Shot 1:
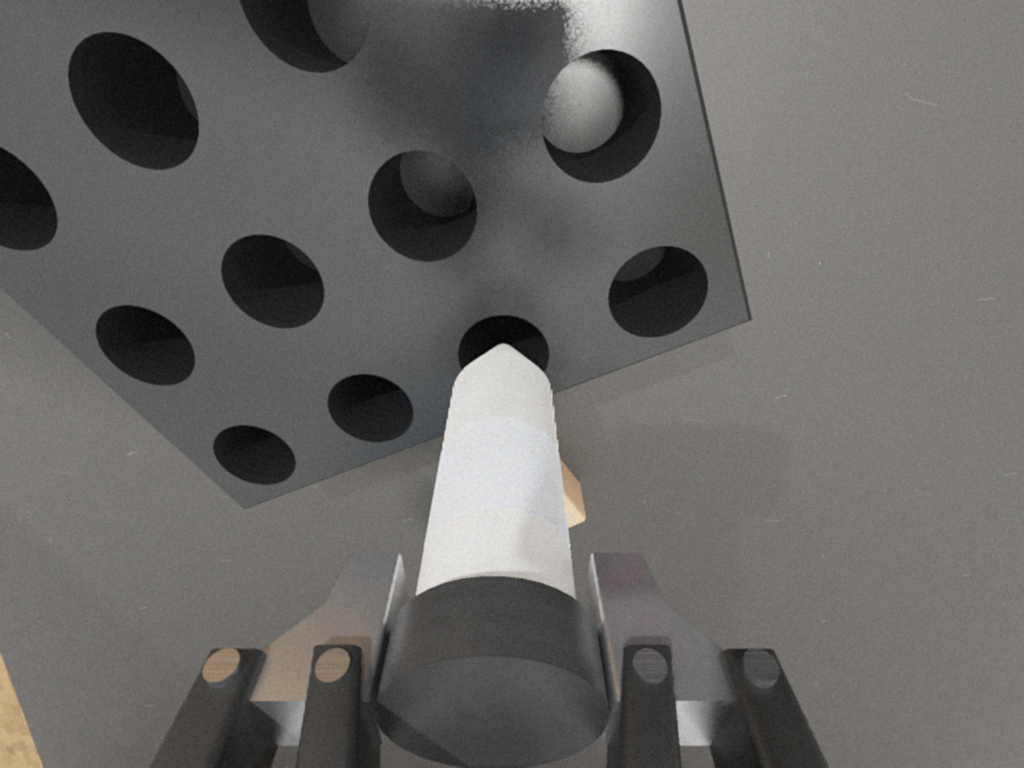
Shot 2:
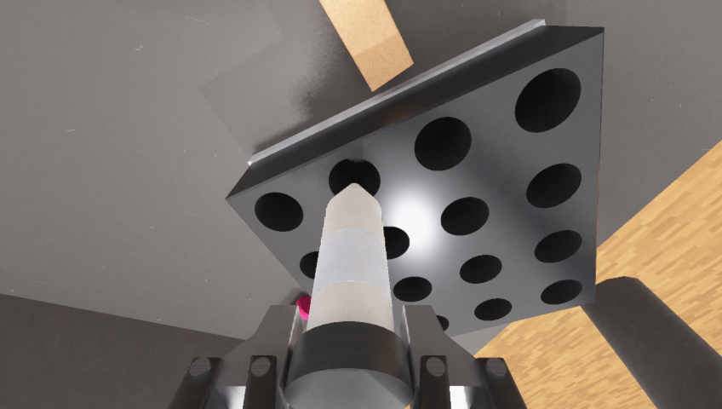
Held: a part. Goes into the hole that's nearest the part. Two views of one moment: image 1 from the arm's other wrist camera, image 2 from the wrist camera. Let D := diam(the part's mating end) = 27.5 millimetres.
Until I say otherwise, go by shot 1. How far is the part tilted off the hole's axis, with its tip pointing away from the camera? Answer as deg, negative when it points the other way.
1

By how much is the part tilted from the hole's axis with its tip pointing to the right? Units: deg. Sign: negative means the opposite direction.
0

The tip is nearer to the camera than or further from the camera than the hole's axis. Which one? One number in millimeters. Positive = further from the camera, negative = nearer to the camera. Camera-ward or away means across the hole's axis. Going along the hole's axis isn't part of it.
-2.6

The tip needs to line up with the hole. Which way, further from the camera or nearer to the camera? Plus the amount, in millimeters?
further, 2.6 mm
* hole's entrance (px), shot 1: [503, 356]
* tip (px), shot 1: [503, 353]
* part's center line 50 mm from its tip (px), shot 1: [500, 457]
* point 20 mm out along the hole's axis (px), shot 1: [502, 391]
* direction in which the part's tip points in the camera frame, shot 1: [0.00, -0.54, 0.84]
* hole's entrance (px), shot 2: [354, 181]
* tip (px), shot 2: [354, 188]
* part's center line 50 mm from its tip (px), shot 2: [352, 249]
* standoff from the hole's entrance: 2.8 mm
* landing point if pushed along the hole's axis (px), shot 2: [354, 185]
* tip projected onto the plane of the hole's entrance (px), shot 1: [503, 349]

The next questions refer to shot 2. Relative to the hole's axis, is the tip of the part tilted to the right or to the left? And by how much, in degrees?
0°
